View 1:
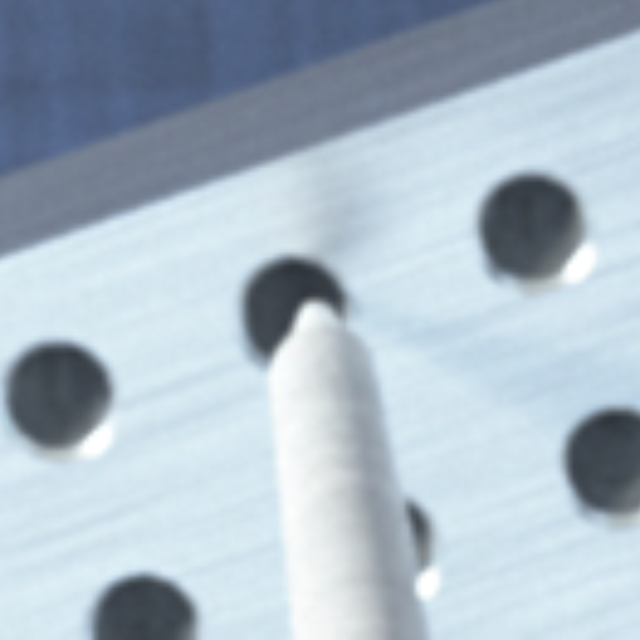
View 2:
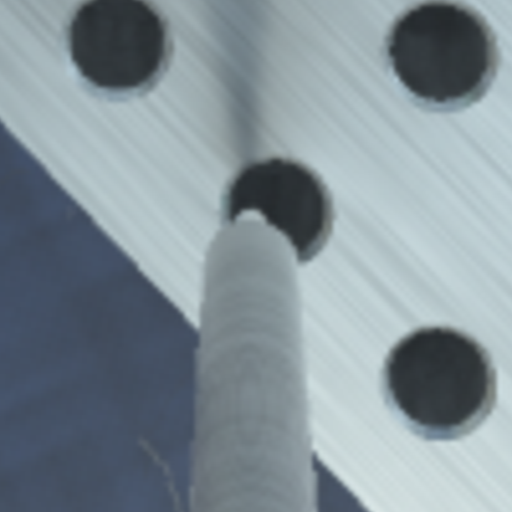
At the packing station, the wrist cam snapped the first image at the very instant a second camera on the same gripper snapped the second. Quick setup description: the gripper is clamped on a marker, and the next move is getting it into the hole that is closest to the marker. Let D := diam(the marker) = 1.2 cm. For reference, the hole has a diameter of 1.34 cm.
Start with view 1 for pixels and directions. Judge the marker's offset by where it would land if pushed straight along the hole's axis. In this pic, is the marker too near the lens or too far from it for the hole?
Too near
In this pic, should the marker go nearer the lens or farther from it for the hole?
Farther
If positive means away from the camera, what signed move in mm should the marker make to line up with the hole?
+3 mm
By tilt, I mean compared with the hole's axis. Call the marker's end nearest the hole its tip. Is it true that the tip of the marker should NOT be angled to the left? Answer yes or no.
yes
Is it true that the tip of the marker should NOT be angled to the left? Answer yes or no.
yes
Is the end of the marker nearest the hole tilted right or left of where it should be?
left
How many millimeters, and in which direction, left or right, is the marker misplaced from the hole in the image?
2 mm, right
